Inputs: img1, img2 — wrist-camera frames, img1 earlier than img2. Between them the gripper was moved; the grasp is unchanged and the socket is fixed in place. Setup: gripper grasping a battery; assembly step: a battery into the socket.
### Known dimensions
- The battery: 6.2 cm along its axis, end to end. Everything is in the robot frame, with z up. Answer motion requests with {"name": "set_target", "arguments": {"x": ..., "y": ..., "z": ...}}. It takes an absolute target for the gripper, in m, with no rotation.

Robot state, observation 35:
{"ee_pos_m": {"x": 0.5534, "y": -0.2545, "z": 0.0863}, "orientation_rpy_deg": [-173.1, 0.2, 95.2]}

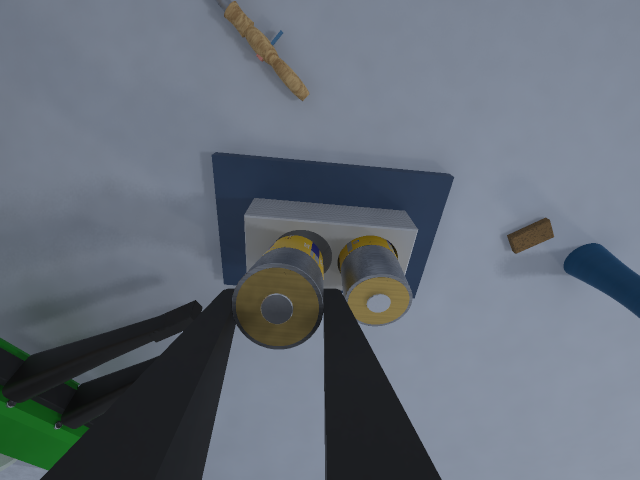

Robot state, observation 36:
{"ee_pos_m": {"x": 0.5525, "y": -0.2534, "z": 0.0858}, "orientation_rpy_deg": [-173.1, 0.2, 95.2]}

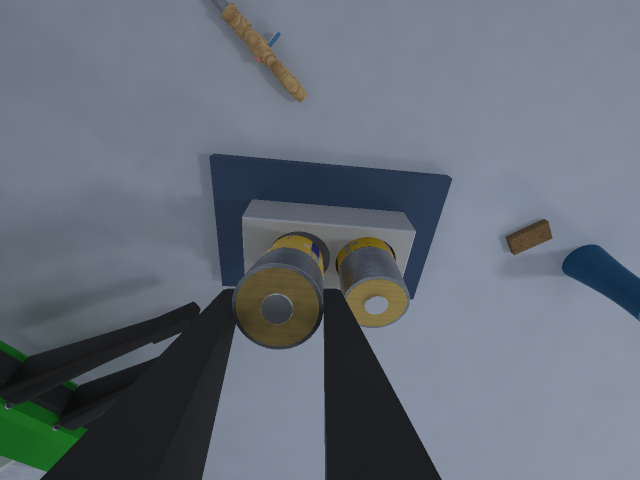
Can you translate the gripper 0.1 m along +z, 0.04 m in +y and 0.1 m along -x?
{"name": "set_target", "arguments": {"x": 0.4525, "y": -0.2134, "z": 0.1858}}
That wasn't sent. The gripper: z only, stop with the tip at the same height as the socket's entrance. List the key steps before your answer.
Now at {"x": 0.5525, "y": -0.2534, "z": 0.0858}
Move by {"x": 0.0000, "y": 0.0000, "z": -0.0052}
x: 0.5525 + 0.0000 = 0.5525
y: -0.2534 + 0.0000 = -0.2534
z: 0.0858 - 0.0052 = 0.0806
Answer: {"name": "set_target", "arguments": {"x": 0.5525, "y": -0.2534, "z": 0.0806}}
